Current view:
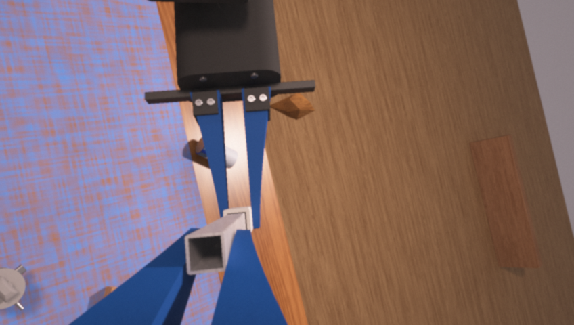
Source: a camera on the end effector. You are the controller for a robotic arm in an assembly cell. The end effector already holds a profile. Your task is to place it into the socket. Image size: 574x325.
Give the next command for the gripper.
It's lined up and straight, so guide it straight in.

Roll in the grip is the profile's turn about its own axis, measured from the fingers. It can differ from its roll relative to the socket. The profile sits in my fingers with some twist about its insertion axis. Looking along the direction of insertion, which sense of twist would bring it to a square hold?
Clockwise

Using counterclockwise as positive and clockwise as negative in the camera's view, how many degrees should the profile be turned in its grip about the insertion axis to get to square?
-7°

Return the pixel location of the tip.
(236, 222)

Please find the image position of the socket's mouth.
(237, 222)

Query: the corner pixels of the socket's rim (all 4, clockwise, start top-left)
(227, 213), (245, 211), (247, 230), (228, 232)

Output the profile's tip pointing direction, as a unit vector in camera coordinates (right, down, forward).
[-0.06, 0.08, 1.00]

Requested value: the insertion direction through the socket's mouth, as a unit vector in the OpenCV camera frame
[-0.06, 0.08, 0.99]

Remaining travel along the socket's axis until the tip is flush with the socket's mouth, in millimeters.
Unclear from nearly end-on: probably 2 to 28 mm. A side view would help.

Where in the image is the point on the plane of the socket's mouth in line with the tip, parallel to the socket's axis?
(237, 221)

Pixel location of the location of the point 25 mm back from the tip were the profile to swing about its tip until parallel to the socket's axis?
(233, 225)
